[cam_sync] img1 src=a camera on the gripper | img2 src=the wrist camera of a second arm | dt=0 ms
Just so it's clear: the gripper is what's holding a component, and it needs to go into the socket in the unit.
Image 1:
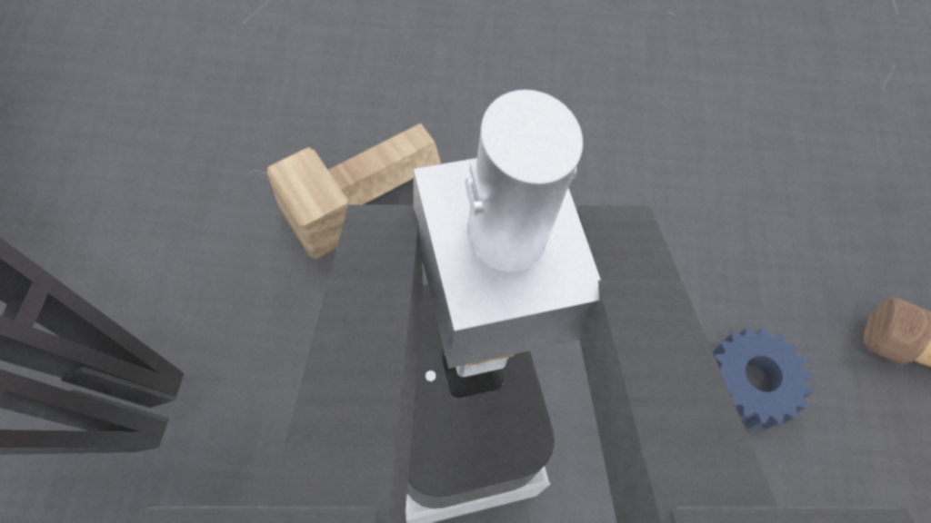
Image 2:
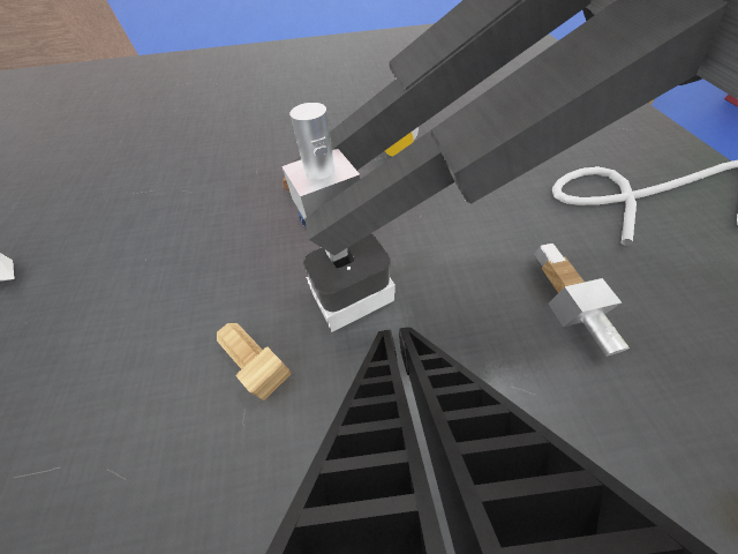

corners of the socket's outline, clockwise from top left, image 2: [328, 254], [346, 246], [355, 260], [336, 268]

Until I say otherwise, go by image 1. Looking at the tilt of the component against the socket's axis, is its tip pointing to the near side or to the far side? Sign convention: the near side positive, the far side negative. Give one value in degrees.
0
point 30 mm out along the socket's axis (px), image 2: [334, 217]
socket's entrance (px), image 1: [472, 367]
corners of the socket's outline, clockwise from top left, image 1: [439, 346], [492, 335], [506, 387], [451, 399]
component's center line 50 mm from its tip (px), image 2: [320, 172]
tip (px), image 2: [336, 252]
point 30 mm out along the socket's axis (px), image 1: [485, 314]
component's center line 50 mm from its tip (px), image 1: [506, 235]
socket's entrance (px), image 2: [341, 257]

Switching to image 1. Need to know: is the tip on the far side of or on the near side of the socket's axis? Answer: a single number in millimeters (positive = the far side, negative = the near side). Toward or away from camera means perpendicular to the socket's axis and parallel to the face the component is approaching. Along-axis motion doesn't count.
2.4

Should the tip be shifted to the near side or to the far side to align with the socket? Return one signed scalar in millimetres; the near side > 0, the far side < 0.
2.4
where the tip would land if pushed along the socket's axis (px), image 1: [475, 356]
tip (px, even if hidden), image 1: [476, 349]
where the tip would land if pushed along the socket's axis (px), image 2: [337, 257]
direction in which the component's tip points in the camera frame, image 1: [-0.07, 0.42, 0.90]

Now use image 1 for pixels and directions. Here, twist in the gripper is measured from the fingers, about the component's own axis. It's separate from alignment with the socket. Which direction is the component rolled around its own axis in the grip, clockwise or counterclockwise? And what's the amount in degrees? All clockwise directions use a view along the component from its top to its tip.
counterclockwise, 14°
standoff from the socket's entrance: 4.3 mm

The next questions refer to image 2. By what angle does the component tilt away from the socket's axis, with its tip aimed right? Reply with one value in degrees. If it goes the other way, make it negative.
0
